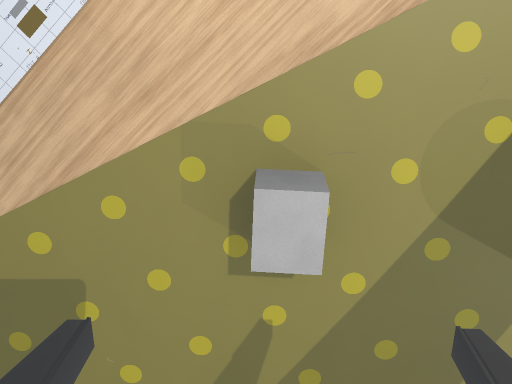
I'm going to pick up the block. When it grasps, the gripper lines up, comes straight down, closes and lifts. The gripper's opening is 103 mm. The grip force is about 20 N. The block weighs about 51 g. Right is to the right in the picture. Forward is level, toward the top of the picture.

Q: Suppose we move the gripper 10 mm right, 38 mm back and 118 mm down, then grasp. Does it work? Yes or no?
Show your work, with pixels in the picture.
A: Open fingertips: (195, 260) and (385, 264)
Their height above the table: 21 mm
Way in: clear.
The fingers overlap it by 14 mm from their tips.
Width at the pads: 36 mm
Once gripped, the pads press on it head-on.
Weight: about 51 g
Center of mass: (288, 219), 22 mm horizontally from the middle of where it's gripped
The pads can hold that.
Answer: Yes

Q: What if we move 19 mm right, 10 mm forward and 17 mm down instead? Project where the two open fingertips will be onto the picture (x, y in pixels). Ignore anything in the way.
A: (168, 275) and (500, 281)

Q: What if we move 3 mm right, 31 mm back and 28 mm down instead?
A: (139, 356) and (423, 364)

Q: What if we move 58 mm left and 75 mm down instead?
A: (24, 226) and (257, 229)

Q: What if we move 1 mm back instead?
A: (93, 333) and (452, 342)

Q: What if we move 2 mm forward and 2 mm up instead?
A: (89, 331) and (456, 340)

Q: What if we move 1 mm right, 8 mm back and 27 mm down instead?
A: (126, 306) and (425, 312)
